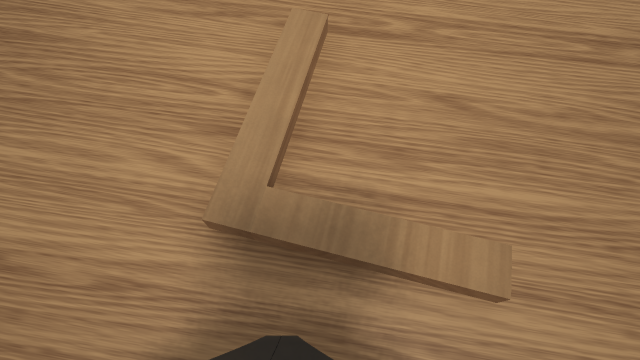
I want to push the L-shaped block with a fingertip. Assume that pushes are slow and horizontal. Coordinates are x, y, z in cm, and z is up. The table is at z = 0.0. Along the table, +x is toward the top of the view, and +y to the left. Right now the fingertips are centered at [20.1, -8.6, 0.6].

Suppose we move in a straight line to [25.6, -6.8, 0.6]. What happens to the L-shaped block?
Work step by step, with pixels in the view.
The push goes from [281, 342] to [246, 204].
In the view, it goes mostly up.
The center of mass is at [316, 161].
The push's line passes left of the center of mass.
Pushing up, left of the center of mass, turns it clockwise.
Answer: It slides, and turns clockwise by about 10° (seen from above).
